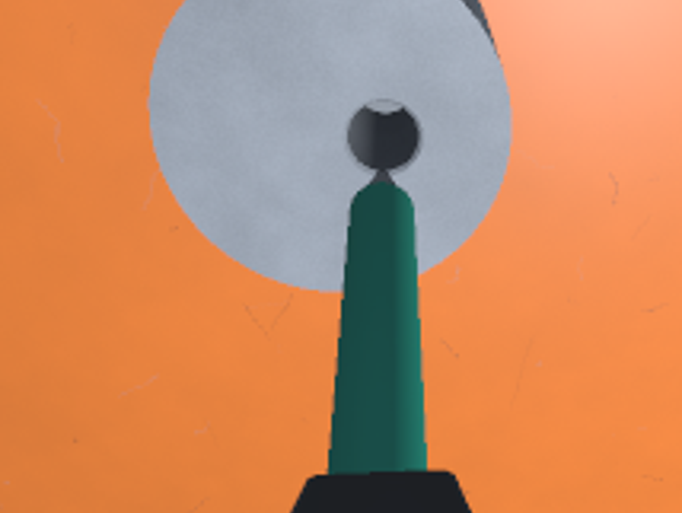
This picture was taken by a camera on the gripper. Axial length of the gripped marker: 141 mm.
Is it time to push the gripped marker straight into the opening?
Yes. It's lined up and straight, so push it straight in.
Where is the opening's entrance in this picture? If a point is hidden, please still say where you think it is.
(383, 138)
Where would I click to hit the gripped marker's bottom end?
(382, 170)
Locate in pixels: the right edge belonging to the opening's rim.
(418, 140)
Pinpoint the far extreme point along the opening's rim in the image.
(381, 172)
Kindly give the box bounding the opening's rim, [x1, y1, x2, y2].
[347, 103, 418, 172]
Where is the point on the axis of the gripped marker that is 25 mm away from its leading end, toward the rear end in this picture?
(381, 220)
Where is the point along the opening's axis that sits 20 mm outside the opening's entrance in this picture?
(381, 172)
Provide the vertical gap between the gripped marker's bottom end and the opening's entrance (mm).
19 mm
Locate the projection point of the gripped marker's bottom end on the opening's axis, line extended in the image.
(381, 170)
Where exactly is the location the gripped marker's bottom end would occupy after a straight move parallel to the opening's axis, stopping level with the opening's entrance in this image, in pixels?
(383, 138)
